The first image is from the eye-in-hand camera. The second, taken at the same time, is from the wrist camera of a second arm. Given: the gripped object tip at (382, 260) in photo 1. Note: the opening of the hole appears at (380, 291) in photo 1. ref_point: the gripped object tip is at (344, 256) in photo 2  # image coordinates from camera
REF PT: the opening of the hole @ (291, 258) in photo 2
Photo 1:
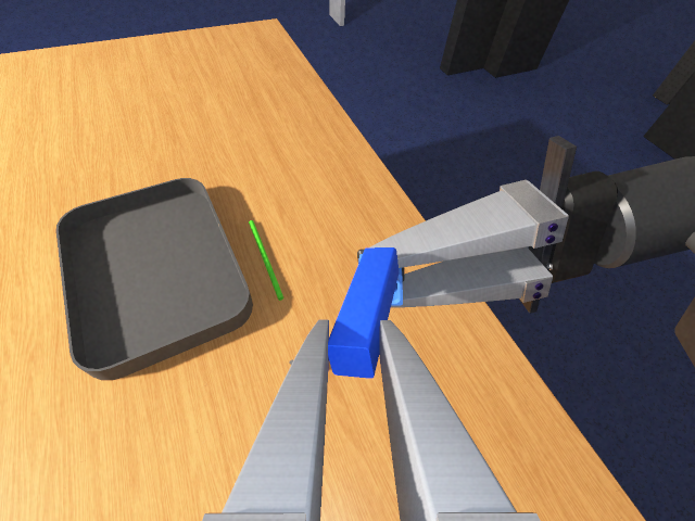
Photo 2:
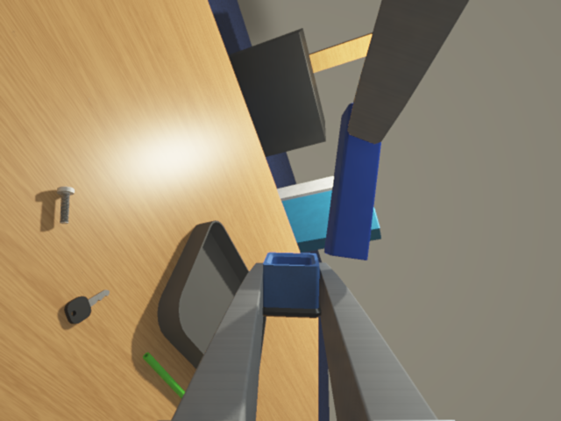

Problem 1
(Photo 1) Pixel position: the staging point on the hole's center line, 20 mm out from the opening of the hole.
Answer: (379, 316)
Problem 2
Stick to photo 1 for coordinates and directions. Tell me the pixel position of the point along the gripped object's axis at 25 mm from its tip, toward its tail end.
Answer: (372, 289)
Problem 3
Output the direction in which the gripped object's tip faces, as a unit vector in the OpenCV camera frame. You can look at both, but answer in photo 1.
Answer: [0.25, -0.56, 0.79]
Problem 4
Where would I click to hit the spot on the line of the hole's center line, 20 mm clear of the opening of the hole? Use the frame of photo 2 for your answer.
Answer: (292, 218)
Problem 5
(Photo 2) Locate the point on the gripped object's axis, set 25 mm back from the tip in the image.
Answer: (350, 204)
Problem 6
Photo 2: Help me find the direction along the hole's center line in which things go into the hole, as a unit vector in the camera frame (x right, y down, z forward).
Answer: [-0.01, 1.00, 0.08]
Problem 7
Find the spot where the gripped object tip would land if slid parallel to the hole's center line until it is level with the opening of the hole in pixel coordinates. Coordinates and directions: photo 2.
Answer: (344, 261)
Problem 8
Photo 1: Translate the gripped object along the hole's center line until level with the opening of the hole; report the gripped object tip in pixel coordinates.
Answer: (382, 258)
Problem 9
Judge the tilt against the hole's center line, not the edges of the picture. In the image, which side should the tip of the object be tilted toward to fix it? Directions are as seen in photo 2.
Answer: Right
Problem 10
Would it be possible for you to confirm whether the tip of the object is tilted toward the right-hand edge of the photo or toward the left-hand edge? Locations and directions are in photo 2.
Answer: It is tilted toward the left-hand edge.
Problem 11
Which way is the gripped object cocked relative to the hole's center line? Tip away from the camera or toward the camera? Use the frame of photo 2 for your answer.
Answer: Toward
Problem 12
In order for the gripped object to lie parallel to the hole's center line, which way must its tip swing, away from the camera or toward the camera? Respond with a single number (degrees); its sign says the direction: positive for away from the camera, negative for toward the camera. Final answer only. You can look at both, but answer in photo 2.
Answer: 9
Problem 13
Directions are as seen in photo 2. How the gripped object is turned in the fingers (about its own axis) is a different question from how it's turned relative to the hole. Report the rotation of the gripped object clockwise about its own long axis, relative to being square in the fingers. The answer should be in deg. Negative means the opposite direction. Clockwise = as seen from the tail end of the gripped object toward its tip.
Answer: -11
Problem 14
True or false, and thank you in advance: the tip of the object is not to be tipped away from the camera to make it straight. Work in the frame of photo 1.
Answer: True
